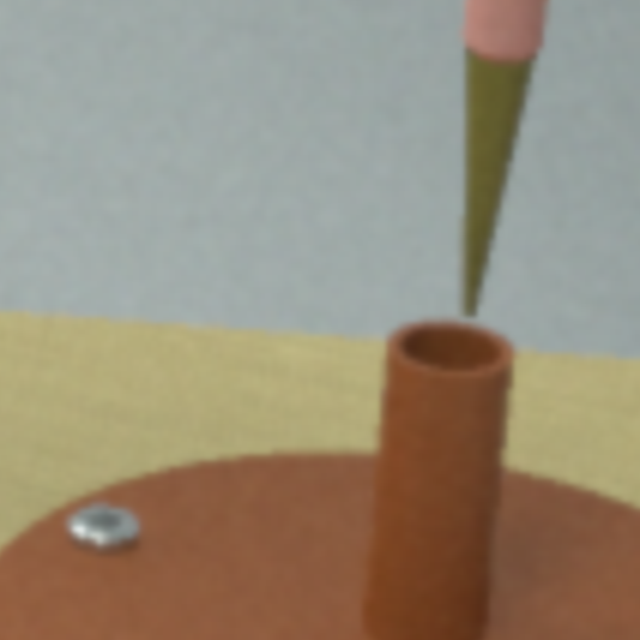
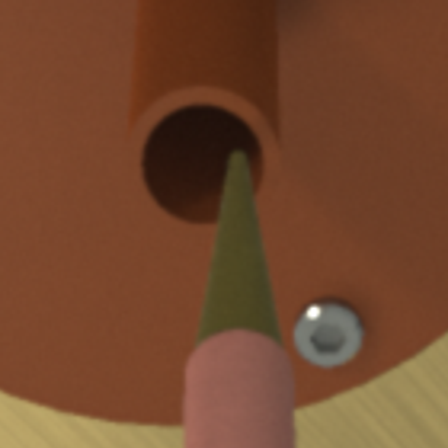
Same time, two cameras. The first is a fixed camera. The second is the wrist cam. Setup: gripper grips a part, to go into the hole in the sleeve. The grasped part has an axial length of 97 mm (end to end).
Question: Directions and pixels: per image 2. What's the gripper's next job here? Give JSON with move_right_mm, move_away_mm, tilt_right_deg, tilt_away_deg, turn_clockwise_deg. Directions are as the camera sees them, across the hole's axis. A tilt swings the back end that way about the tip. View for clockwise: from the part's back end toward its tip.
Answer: {"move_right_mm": -2.6, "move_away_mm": 1.6, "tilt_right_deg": 0, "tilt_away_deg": -2, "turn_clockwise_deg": 0}

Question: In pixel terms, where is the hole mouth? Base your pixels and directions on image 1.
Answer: (450, 348)

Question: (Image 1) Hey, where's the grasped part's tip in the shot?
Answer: (468, 314)

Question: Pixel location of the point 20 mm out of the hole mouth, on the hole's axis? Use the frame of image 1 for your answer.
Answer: (470, 140)

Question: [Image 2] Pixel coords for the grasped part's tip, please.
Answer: (238, 159)

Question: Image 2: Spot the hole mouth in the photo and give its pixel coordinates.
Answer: (202, 165)

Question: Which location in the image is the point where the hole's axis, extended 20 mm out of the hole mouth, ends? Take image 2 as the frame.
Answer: (198, 314)

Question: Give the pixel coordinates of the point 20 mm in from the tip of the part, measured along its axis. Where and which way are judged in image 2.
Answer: (239, 319)

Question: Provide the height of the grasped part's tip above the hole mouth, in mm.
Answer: 2.1

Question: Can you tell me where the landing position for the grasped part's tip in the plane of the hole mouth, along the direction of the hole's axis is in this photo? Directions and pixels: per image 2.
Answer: (238, 145)

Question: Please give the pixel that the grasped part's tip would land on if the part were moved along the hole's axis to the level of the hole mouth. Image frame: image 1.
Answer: (466, 336)
